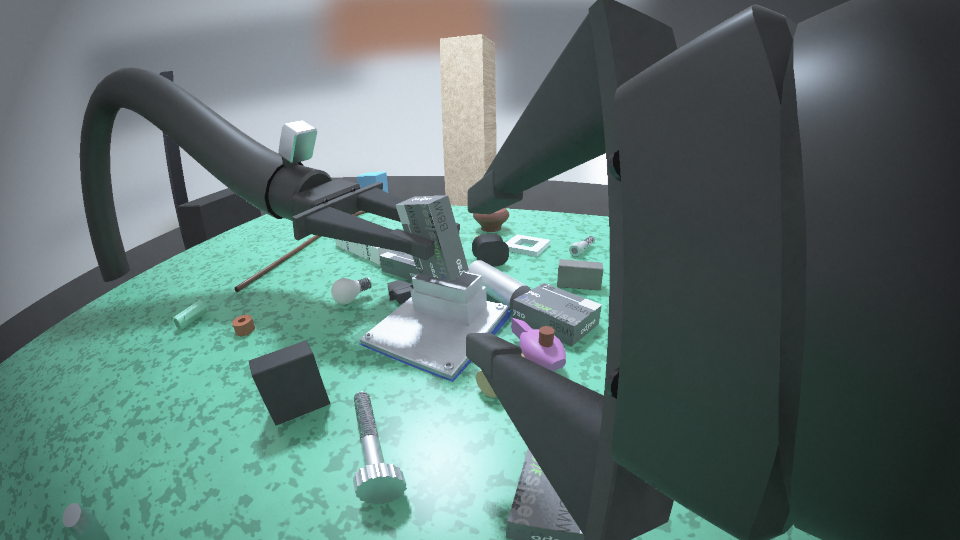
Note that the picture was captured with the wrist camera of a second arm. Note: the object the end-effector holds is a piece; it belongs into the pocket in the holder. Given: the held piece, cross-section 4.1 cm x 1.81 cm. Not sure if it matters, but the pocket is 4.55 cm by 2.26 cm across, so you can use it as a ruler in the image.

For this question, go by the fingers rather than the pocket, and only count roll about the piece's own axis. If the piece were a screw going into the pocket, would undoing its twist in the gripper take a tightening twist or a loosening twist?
It would take a loosening twist of 18 degrees.

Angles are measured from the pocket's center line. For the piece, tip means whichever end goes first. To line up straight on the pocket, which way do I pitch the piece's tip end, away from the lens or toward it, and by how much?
Away from the lens, 5°

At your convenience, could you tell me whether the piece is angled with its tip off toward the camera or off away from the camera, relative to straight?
Toward

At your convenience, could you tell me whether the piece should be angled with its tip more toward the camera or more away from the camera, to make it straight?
Away

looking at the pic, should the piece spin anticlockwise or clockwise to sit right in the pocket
anticlockwise

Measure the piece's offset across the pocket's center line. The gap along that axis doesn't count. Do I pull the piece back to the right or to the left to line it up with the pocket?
right

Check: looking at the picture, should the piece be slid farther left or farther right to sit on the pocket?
Farther right

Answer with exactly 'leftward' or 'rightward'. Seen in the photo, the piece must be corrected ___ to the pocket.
rightward

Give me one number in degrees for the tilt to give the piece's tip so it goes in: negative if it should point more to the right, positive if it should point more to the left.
+10°

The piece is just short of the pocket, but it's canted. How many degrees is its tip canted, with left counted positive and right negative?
-10°
